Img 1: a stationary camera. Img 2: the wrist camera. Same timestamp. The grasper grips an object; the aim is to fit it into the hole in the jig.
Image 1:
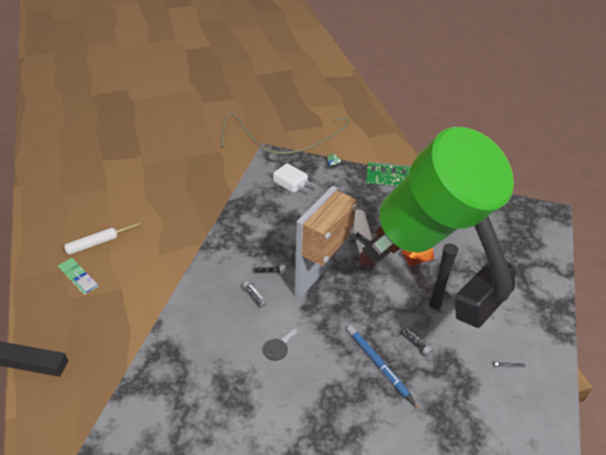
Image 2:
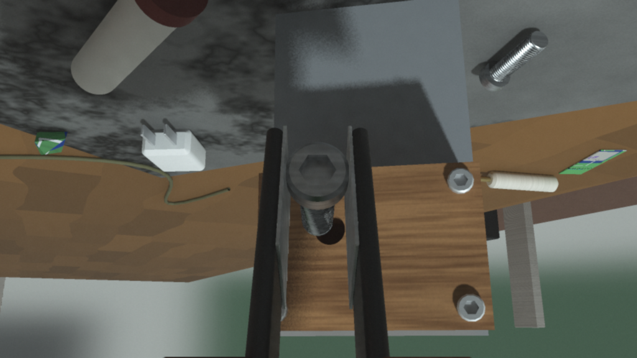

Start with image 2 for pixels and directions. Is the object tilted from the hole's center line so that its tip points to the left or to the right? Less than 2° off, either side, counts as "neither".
left
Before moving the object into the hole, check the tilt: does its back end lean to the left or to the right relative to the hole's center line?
right
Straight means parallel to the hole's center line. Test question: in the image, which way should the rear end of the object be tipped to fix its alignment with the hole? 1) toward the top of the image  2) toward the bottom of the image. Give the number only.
2
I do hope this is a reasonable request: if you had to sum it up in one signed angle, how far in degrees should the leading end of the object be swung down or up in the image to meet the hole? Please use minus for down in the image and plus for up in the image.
+6°
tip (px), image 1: (355, 234)
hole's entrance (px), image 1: (344, 230)
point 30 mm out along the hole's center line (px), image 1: (370, 242)
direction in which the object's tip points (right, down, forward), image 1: [-0.72, -0.55, 0.41]
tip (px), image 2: (317, 221)
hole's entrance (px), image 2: (329, 229)
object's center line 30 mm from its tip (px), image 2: (317, 179)
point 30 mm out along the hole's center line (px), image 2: (310, 206)
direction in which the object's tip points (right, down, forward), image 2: [0.00, 0.35, 0.94]
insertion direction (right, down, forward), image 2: [0.16, 0.26, 0.95]
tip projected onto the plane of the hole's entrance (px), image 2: (324, 229)
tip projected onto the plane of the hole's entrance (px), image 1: (345, 229)
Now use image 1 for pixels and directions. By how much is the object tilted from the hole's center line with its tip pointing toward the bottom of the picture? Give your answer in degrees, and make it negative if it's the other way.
-11
